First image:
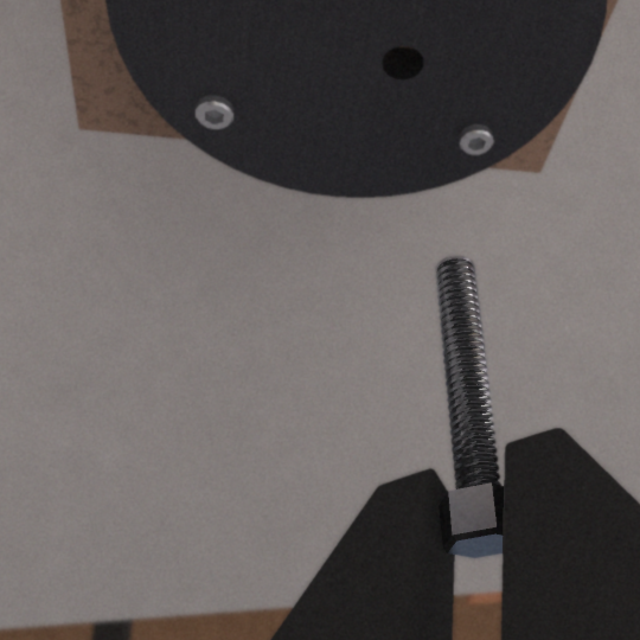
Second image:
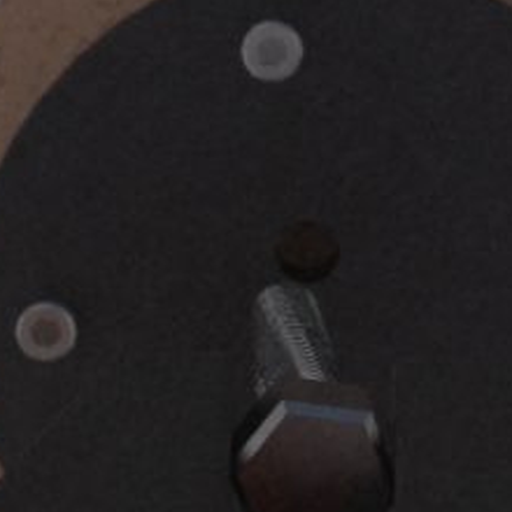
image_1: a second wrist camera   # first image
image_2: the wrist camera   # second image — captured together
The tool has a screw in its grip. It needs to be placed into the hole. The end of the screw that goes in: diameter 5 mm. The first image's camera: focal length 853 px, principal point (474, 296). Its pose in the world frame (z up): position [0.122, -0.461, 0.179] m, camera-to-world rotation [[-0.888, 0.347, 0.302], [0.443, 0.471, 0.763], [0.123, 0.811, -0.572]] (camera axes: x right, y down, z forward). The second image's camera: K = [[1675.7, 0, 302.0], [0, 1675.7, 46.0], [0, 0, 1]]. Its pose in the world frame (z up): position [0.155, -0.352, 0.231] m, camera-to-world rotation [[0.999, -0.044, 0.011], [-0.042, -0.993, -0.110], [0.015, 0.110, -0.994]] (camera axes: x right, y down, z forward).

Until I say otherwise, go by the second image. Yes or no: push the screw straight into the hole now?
No. Swing the screw's rear end 2° left, pivoting on its tip. Shift the screw 2.2 mm right and 3.7 mm toward the bottom of the picture. Then push it straight in.
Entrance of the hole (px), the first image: (403, 63)
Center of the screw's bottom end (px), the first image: (454, 266)
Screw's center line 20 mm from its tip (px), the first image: (470, 414)
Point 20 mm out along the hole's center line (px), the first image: (414, 164)
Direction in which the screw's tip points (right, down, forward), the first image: [-0.10, -0.83, 0.54]
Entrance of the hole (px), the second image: (307, 251)
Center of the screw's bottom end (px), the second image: (285, 315)
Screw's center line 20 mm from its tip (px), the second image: (300, 399)
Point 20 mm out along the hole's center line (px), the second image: (312, 309)
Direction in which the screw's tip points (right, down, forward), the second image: [-0.05, -0.08, 1.00]
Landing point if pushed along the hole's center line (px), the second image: (283, 211)
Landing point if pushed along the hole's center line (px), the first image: (428, 75)
